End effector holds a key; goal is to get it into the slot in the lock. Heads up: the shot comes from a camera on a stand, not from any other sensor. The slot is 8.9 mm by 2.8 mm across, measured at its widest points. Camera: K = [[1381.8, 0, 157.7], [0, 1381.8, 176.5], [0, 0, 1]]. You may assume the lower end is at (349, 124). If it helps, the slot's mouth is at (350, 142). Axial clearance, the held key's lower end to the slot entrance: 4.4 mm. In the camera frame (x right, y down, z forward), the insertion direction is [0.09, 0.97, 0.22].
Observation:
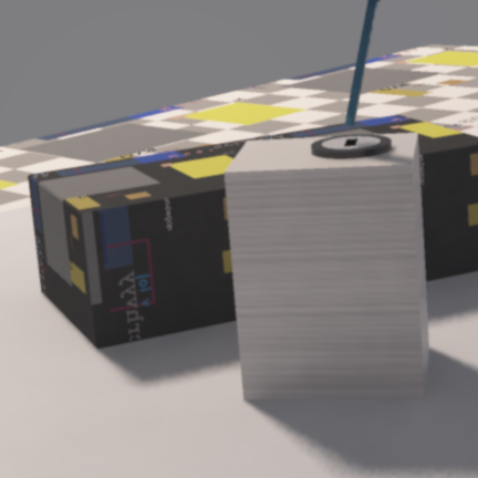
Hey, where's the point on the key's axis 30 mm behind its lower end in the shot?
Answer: (373, 2)

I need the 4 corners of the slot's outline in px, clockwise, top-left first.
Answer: (346, 139), (358, 138), (355, 146), (343, 146)

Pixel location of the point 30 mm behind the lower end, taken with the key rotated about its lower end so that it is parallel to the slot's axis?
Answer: (341, 0)

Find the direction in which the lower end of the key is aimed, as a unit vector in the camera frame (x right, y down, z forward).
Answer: [-0.15, 0.96, 0.25]

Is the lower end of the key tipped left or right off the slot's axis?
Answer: left

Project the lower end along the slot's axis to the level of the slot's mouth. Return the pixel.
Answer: (350, 142)
